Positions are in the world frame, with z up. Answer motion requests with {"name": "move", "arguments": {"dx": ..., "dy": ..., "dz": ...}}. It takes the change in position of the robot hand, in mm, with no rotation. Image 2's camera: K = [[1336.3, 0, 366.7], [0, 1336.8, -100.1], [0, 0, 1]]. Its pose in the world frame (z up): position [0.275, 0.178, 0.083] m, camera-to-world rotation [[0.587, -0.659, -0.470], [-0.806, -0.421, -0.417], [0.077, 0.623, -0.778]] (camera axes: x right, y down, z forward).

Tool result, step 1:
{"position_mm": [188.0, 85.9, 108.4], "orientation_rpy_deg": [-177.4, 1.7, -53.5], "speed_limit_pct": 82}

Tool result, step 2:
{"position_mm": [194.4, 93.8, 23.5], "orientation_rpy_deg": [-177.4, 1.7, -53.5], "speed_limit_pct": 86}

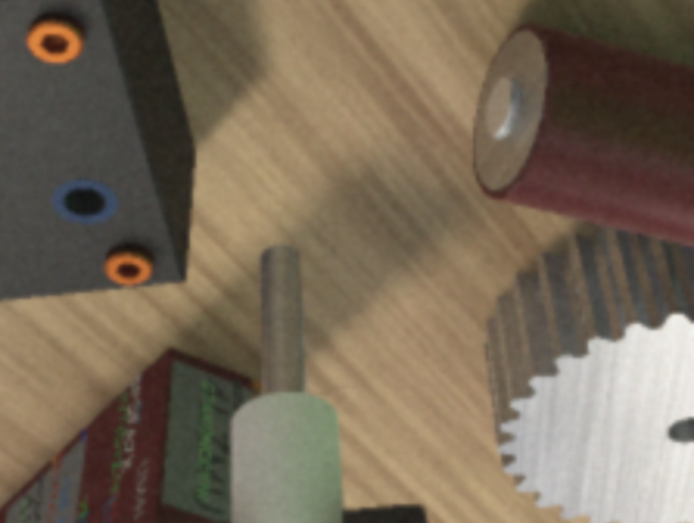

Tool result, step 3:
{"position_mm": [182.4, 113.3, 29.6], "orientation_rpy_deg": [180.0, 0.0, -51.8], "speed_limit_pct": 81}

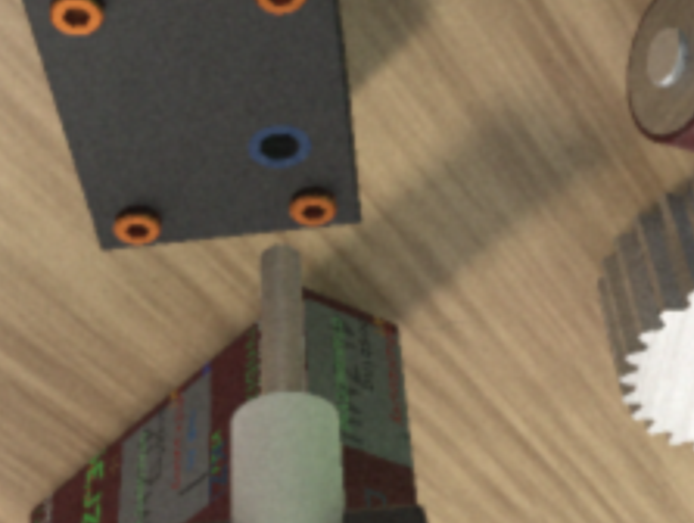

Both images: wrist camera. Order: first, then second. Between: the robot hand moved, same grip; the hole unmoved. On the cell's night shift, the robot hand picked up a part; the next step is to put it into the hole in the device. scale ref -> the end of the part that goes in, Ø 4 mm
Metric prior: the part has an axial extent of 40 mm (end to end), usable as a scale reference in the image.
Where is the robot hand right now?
[182.4, 113.3, 29.6]
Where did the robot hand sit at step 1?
[188.0, 85.9, 108.4]
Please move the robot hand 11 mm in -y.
{"name": "move", "arguments": {"dx": 0.0, "dy": -11.0, "dz": 0.0}}
